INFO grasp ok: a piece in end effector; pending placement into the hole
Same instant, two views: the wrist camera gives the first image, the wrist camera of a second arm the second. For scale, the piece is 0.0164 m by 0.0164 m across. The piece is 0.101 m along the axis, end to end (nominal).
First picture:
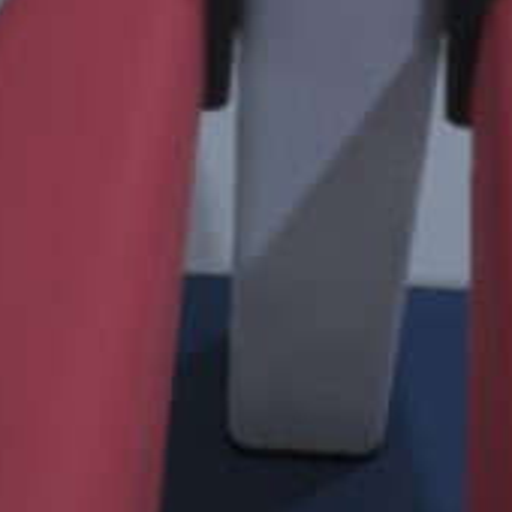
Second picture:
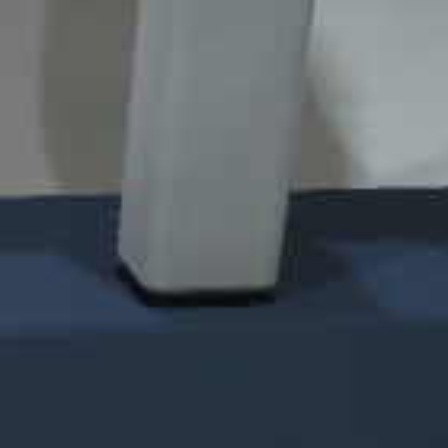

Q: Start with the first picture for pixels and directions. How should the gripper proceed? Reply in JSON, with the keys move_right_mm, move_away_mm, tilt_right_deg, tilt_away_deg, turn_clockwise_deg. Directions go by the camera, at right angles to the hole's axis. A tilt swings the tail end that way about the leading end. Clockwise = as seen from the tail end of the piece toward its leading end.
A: {"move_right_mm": -0.1, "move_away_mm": 0.1, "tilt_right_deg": 0, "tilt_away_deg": -1, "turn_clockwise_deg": 0}
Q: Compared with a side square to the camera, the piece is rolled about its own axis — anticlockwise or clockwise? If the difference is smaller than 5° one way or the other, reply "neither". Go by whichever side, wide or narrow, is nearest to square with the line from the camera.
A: neither
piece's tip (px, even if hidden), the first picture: (309, 383)
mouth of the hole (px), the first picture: (307, 388)
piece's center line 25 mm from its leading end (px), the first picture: (320, 260)
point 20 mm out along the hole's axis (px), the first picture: (315, 294)
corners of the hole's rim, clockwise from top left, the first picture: (235, 314), (388, 324), (382, 466), (222, 457)
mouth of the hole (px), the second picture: (194, 284)
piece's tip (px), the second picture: (194, 273)
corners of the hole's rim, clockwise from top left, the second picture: (109, 265), (241, 261), (284, 305), (143, 309)
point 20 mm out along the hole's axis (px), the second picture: (213, 113)
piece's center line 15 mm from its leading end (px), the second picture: (208, 146)
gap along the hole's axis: 1.4 mm
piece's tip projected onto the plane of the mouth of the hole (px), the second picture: (193, 284)
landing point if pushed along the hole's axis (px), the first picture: (308, 389)
